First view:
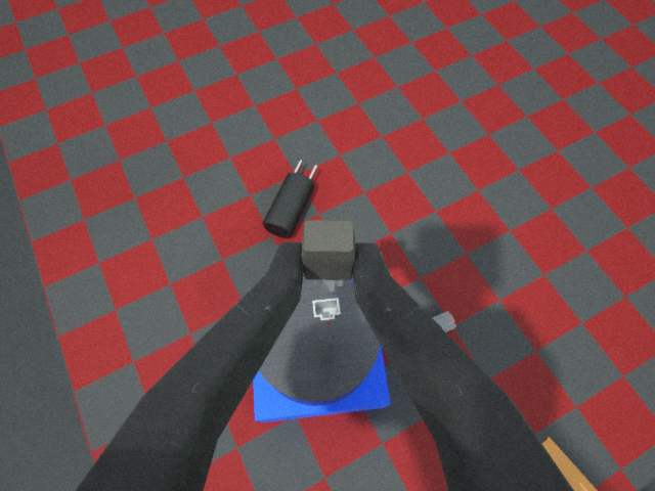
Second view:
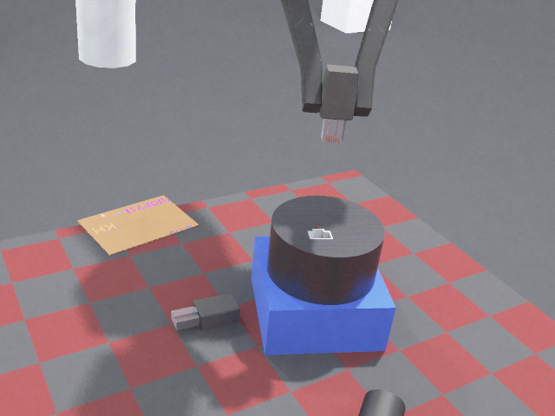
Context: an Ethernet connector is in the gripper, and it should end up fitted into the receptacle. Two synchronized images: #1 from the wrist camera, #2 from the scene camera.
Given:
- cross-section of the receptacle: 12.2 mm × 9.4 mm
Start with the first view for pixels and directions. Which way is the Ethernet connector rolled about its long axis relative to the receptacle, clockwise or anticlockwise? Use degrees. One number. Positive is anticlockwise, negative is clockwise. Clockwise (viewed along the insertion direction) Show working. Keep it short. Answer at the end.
Across its tip, its midline runs from [313, 278] to [342, 278]
Matched to the receptacle, that would run from [314, 280] to [342, 277]
So it's rolled about 7° clockwise
So: -7
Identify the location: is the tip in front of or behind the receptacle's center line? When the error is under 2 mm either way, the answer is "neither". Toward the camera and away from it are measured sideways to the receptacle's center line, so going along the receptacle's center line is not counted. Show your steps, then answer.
The first view: tip at [328, 278], receptacle at [326, 307]
The second view: tip at [331, 140], receptacle at [320, 235]
Let g be the gap along the axis, d the offset away from the first view's camera, and s the offset to the right in the first view
s ≈ 0.8 mm
In the first view it looks 11.7 mm out along the axis: 0.27 g + 0.96 d - 0.01 s = 11.7
In the second view it looks 53.1 mm out along the axis: 0.84 g - 0.53 d - 0.09 s = 53.1
Solving: g = 60.3 mm, d = -4.8 mm
So: in front
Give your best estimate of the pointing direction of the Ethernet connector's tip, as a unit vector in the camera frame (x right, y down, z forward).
[0.00, 0.40, 0.91]
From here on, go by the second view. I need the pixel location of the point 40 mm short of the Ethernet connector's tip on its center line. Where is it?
[342, 71]
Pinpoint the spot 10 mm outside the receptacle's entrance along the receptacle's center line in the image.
[322, 221]
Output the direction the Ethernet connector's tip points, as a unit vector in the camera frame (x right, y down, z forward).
[-0.09, 0.85, 0.51]
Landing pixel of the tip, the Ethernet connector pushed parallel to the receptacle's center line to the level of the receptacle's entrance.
[318, 230]
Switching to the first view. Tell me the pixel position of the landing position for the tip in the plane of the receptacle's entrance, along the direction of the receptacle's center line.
[327, 316]
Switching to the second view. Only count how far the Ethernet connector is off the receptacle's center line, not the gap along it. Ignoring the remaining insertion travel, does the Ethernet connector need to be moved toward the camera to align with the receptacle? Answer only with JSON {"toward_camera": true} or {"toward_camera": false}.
{"toward_camera": true}
